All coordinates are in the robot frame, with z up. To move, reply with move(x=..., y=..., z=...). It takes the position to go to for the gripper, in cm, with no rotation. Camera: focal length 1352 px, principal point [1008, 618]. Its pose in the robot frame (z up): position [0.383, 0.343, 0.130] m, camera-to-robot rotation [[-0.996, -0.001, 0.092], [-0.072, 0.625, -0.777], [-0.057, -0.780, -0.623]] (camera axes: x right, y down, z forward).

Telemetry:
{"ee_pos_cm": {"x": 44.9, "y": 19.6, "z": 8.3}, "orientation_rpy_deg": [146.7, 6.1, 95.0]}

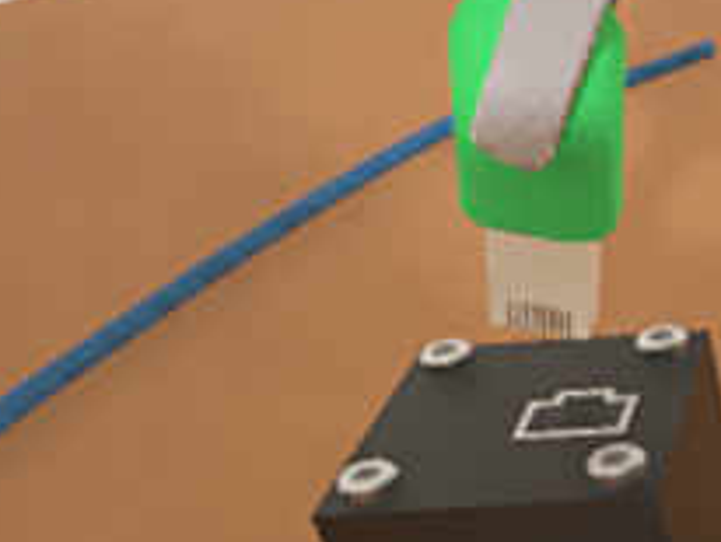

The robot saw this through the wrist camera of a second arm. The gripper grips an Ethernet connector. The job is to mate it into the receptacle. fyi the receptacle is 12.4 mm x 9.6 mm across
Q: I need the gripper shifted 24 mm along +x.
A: move(x=47.3, y=19.6, z=8.3)
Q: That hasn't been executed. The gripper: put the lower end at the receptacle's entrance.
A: move(x=44.8, y=19.8, z=7.0)
